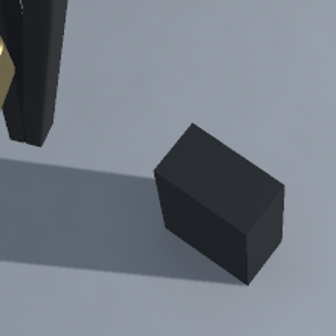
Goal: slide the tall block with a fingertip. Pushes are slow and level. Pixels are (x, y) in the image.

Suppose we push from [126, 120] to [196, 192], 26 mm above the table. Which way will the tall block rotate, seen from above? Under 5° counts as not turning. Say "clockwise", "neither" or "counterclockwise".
neither
